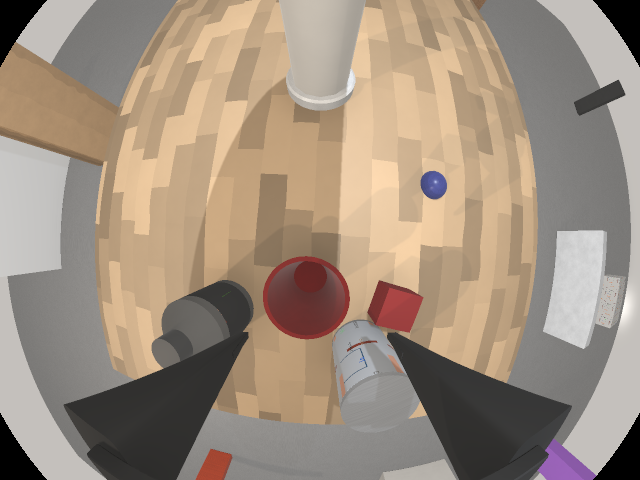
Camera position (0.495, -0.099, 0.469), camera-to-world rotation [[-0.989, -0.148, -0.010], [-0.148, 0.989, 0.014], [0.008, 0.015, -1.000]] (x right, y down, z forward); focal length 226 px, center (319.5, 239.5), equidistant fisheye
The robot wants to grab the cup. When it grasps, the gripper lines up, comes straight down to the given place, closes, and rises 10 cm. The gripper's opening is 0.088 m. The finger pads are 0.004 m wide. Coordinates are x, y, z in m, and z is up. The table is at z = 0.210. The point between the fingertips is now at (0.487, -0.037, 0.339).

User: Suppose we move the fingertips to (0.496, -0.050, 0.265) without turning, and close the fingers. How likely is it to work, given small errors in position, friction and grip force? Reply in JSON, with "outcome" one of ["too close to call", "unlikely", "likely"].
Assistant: {"outcome": "likely"}
